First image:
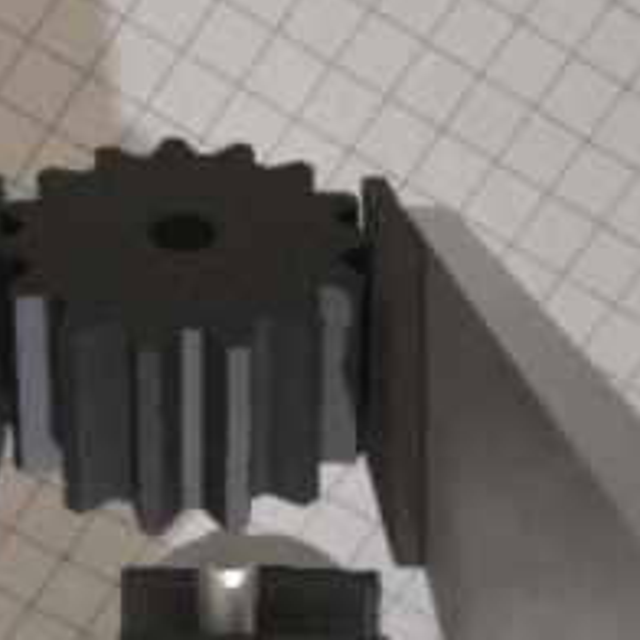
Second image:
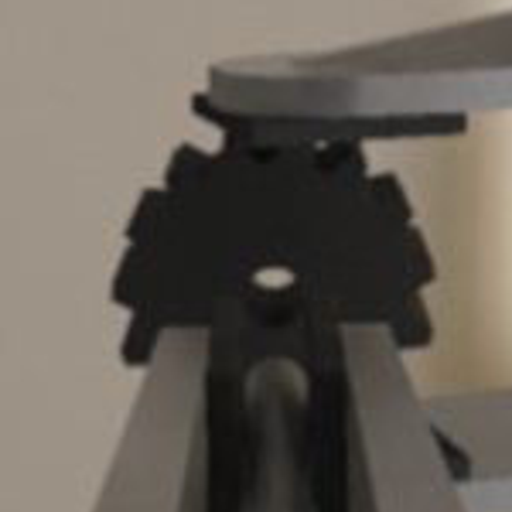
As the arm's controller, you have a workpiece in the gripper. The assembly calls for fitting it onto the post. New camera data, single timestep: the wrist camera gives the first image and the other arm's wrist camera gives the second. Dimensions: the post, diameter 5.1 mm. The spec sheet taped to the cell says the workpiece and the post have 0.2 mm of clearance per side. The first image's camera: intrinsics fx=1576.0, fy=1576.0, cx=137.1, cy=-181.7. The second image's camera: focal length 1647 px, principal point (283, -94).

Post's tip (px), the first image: (227, 549)
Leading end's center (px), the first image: (183, 399)
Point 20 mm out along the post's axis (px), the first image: (229, 348)
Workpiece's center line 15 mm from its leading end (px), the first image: (182, 240)
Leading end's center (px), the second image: (274, 298)
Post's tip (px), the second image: (275, 387)
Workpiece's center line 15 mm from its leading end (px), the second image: (273, 261)
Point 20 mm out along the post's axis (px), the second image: (275, 324)
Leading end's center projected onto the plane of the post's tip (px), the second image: (274, 343)
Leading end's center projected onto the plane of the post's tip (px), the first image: (183, 548)
